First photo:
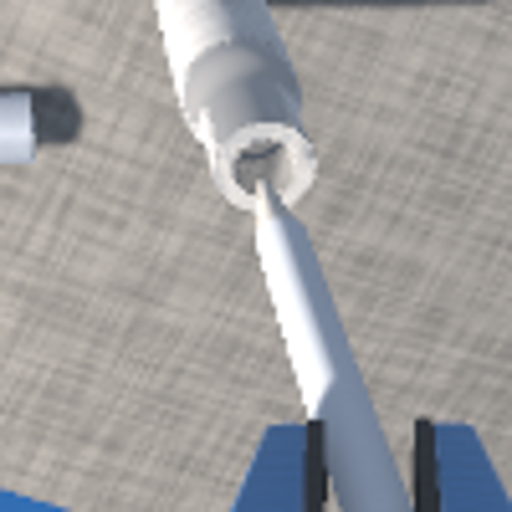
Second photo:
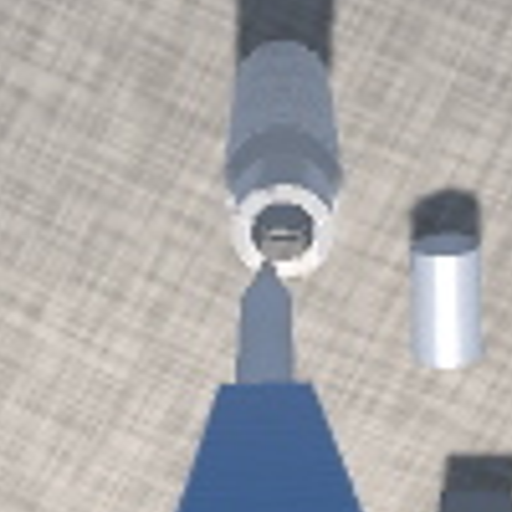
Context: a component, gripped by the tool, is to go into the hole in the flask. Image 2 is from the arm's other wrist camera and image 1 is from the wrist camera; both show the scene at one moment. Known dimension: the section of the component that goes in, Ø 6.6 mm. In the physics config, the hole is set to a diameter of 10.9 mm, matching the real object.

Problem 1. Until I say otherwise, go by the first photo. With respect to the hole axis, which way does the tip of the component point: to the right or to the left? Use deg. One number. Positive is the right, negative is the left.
0

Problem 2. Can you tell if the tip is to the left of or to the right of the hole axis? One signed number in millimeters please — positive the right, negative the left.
-1.0
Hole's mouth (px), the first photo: (265, 168)
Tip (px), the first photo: (263, 182)
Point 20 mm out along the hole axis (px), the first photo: (284, 224)
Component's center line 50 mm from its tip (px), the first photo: (319, 348)
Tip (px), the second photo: (267, 260)
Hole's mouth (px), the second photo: (283, 231)
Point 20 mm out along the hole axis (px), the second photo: (283, 272)
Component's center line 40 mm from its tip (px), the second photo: (265, 357)
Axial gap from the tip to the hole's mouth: 10.0 mm
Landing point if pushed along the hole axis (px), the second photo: (268, 241)
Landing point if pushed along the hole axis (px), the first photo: (254, 155)

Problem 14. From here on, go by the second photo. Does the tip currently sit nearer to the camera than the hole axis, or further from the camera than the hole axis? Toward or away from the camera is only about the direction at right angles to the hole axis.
Further

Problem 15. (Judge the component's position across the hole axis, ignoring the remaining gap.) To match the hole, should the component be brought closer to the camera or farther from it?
Closer
